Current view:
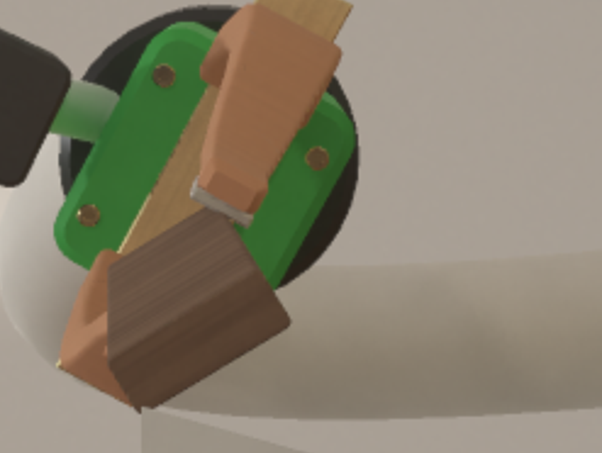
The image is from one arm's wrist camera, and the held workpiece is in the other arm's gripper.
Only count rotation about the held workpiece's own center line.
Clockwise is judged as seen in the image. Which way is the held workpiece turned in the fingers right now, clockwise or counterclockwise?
clockwise
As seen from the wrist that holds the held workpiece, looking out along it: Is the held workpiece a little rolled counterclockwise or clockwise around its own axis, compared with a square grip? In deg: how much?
30° counterclockwise
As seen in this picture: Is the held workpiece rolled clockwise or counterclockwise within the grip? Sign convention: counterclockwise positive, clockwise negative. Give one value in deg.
-30
